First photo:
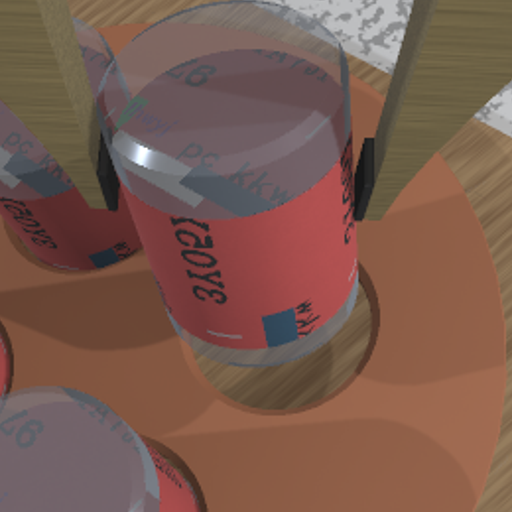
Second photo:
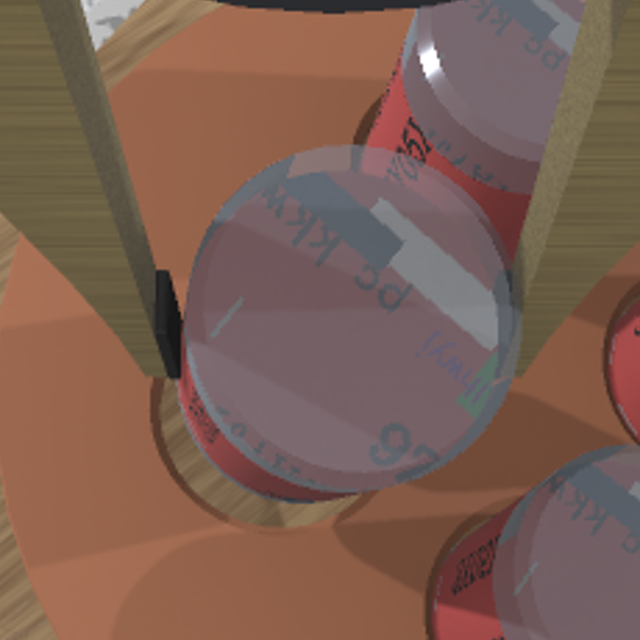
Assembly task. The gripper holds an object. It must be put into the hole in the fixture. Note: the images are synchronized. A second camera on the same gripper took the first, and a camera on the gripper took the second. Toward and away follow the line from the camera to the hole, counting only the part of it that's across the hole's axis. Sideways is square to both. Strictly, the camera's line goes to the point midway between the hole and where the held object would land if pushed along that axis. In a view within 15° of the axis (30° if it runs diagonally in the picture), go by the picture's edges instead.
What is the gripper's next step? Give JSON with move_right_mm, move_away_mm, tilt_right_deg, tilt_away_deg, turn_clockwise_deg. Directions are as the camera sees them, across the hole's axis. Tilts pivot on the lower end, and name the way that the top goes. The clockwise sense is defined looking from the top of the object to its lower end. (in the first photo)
{"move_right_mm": 1.4, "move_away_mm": -0.5, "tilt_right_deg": -5, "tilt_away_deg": -11, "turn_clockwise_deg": 0}
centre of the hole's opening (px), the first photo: (277, 318)
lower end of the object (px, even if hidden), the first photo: (261, 291)
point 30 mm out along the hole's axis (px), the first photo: (258, 262)
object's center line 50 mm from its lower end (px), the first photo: (227, 118)
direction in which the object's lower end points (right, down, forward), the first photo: [0.15, 0.53, 0.84]
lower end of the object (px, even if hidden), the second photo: (299, 382)
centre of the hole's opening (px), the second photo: (279, 411)
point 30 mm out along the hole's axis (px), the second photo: (303, 351)
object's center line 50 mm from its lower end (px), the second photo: (347, 329)
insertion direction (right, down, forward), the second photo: [-0.18, 0.18, 0.97]
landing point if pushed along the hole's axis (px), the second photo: (286, 411)
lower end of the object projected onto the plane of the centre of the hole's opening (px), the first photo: (271, 319)
